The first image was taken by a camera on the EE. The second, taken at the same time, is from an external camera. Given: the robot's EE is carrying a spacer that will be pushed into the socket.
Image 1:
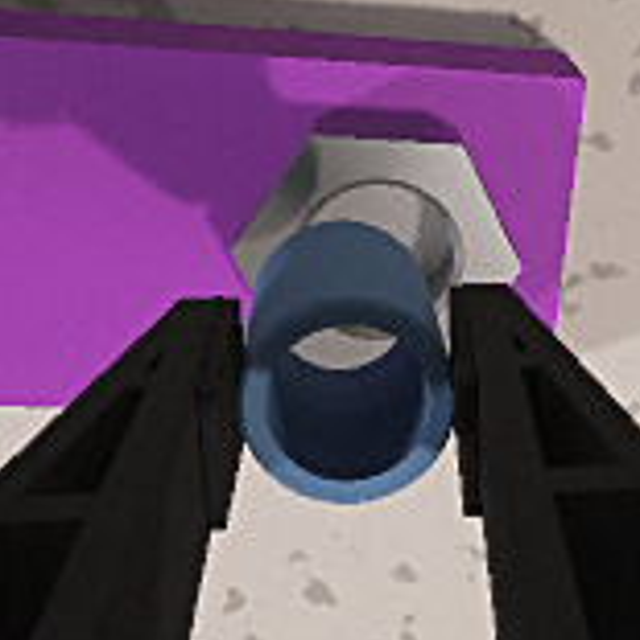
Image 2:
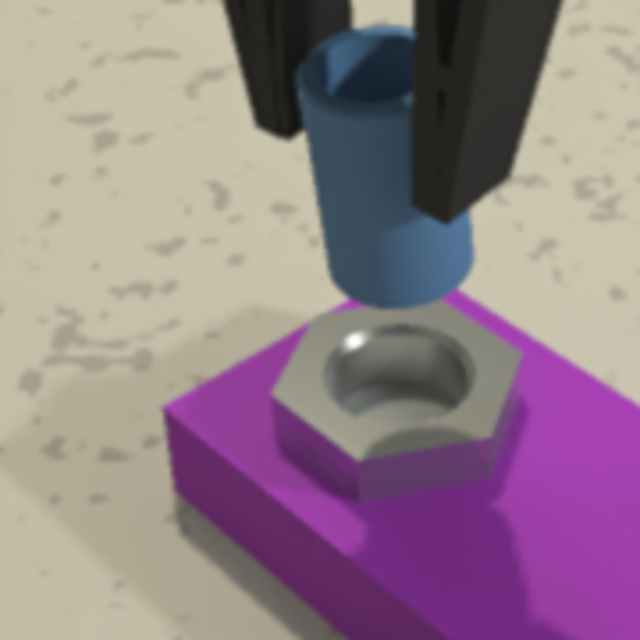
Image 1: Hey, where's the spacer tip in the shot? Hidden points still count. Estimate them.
(340, 306)
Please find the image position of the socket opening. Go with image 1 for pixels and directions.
(378, 261)
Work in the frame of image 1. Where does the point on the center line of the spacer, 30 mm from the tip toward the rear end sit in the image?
(348, 398)
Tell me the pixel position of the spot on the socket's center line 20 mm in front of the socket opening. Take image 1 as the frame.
(384, 321)
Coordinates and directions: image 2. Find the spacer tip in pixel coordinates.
(401, 259)
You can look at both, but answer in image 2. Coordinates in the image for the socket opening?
(399, 372)
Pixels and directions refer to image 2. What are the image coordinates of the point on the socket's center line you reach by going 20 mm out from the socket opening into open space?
(397, 266)
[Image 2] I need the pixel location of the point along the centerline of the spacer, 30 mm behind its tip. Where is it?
(378, 76)
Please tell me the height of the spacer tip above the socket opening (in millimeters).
26.6 mm
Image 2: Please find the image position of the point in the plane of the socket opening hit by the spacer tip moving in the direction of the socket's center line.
(403, 404)
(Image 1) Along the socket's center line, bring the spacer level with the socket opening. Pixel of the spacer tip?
(338, 227)
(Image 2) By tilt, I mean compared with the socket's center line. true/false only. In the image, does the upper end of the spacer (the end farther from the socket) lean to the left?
true
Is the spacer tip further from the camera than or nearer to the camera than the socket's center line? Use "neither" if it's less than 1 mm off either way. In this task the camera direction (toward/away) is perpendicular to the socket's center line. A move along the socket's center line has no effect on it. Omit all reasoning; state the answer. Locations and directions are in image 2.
Nearer
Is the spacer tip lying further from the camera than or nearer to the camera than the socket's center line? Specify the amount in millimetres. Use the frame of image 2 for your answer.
Nearer, 7.0 mm
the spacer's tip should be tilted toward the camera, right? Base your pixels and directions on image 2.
yes
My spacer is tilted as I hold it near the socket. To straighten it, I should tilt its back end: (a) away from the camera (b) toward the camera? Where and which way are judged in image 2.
a
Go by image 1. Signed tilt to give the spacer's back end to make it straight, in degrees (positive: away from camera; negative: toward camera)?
+6°
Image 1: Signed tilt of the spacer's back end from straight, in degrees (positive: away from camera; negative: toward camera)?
-6°
